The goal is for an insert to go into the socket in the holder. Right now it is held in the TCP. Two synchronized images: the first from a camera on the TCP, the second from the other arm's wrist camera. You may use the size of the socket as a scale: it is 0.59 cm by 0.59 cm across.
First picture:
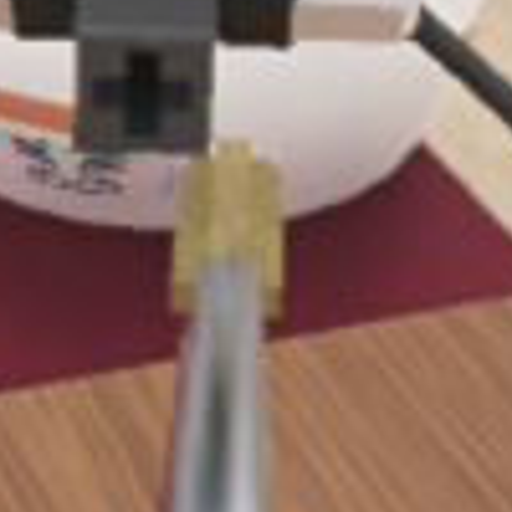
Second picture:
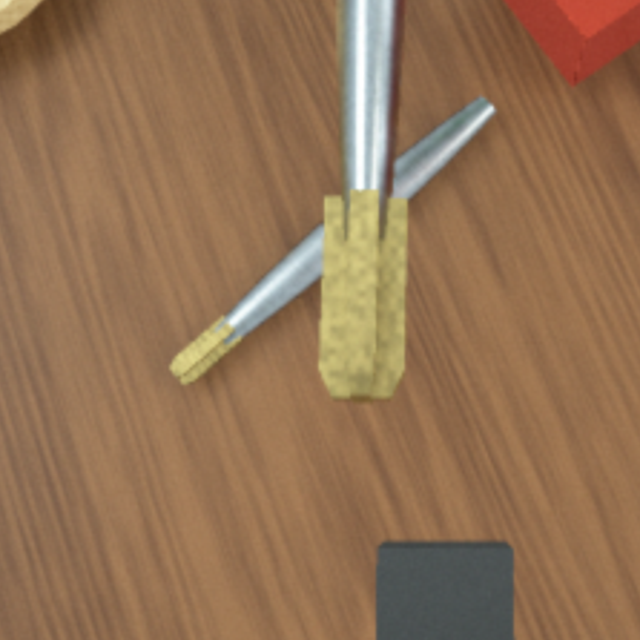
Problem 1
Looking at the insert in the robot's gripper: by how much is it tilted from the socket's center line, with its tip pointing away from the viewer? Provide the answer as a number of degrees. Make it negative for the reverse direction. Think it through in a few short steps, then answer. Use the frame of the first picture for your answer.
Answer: If it were straight, the insert would be seen about 27° from end-on
It's seen about 30° from end-on
Its rear end leans 30 - 27 = 3° away from the viewer, so its tip points toward the viewer
So: -3
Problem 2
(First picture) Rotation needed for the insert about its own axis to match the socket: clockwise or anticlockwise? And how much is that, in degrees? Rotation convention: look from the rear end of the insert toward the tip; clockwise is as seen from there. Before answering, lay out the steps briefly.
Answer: Across its tip, its midline runs from [197, 165] to [265, 168]
Matched to the socket, that would run from [197, 165] to [265, 168]
So it's rolled about 0°
So: 0°
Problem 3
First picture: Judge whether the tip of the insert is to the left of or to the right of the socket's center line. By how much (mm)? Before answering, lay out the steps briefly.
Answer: Tip at [231, 166], socket at [142, 94]
Gap along the axis ≈ 8.9 mm
Pushed straight in, it lands at [234, 98]
Its miss has a component of 92.0 px to the right
Scale that way ≈ 16.69 px/mm
Offset = 92.0 / 16.69 = 5.5 mm
So: 5.5 mm right
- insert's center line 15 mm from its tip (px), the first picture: [224, 314]
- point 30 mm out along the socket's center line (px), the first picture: [112, 357]
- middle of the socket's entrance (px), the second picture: [445, 540]
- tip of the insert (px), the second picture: [361, 399]
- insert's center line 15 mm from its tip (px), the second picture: [367, 181]
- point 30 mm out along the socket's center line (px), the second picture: [445, 94]
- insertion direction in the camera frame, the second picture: [0.00, 0.96, -0.29]
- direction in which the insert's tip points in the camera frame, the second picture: [0.00, 0.94, -0.35]
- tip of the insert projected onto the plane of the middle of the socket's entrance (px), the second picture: [359, 540]
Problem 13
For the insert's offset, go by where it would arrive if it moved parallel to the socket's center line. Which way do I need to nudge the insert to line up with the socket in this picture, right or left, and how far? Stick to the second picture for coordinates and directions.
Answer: Right, 5.5 mm
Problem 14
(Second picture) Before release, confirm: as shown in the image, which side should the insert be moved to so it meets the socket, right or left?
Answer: Right
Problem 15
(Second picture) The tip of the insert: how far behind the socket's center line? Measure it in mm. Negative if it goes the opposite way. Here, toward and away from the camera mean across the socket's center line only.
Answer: 0.2
